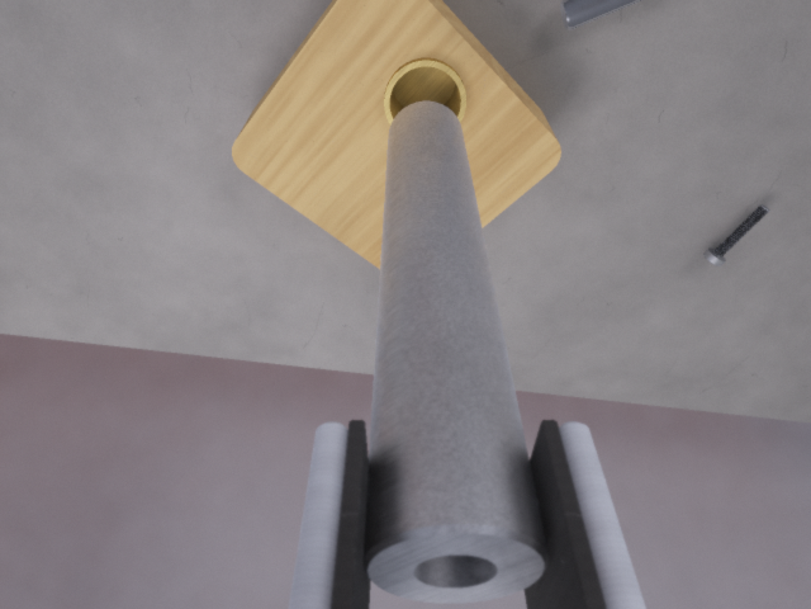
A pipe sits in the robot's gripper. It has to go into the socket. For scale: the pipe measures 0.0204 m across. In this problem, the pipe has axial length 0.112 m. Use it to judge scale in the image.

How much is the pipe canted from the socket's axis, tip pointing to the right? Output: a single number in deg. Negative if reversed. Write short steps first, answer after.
Tip at [425, 138]
50 mm back along its center line: [432, 244]
If it were straight, that would be at [432, 244]
The difference has a component of 0.0 px to the right
At about 5.0 px/mm, that's 0.0 / 5.0 = 0.0 mm
Its back end leans asin(0.0 / 50) = 0° that way
=> 0

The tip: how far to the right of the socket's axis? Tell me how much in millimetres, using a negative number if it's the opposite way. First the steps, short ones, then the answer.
Tip at [425, 138], socket at [425, 104]
Gap along the axis ≈ 33.3 mm
Pushed straight in, it lands at [422, 95]
Its miss has a component of 2.1 px to the left
Scale that way ≈ 3.09 px/mm
Offset = 2.1 / 3.09 = 0.7 mm
=> -0.7

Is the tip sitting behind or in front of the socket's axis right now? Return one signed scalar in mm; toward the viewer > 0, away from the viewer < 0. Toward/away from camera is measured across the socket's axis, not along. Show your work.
Tip at [425, 138], socket at [425, 104]
Gap along the axis ≈ 33.3 mm
Pushed straight in, it lands at [422, 95]
Its miss has a component of 9.5 px toward the viewer
Scale that way ≈ 3.12 px/mm
Offset = 9.5 / 3.12 = 3.0 mm
=> 3.0

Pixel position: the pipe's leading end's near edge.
[422, 101]

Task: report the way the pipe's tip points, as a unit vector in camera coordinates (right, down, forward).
[0.00, -0.67, 0.75]

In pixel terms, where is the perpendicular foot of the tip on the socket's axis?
[428, 148]
